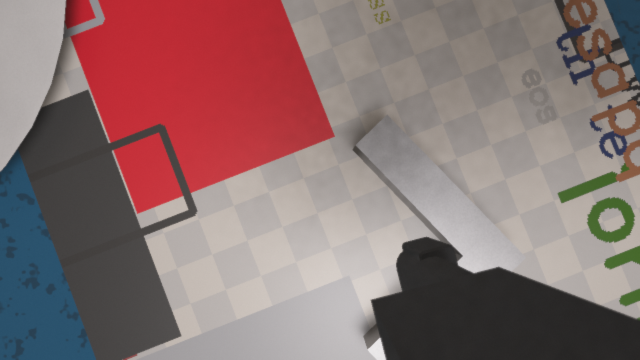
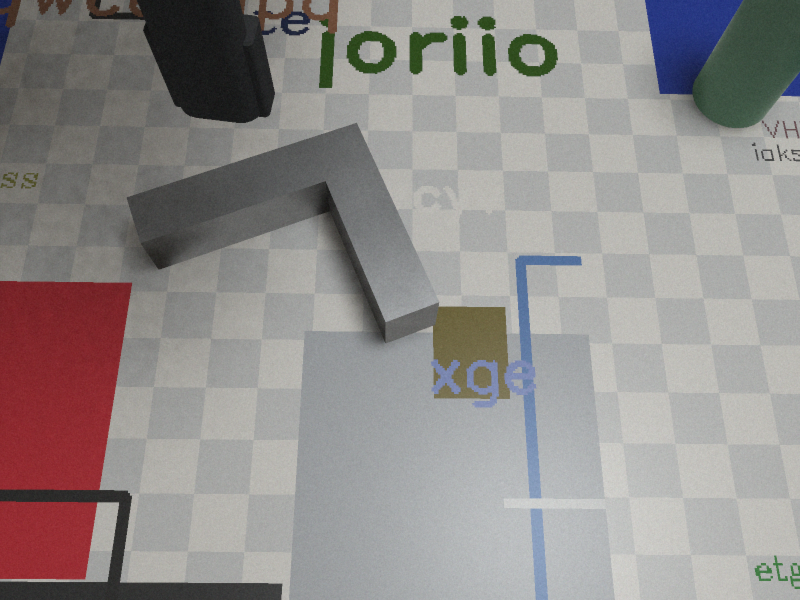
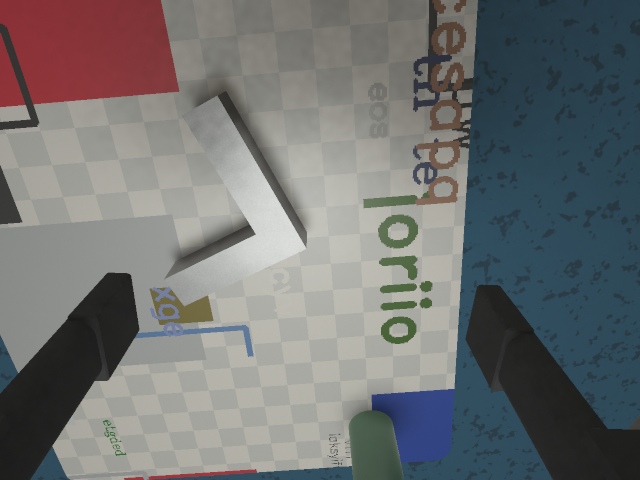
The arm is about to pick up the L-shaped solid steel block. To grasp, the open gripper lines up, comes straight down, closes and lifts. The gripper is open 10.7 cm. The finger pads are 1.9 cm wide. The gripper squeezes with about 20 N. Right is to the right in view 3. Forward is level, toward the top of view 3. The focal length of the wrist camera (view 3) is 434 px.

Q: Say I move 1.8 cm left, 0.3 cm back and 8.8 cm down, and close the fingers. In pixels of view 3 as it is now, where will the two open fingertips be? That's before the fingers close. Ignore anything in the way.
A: (166, 213) and (378, 221)

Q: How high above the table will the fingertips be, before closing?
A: 1.6 cm

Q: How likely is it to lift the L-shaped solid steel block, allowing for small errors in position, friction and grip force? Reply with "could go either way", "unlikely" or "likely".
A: could go either way
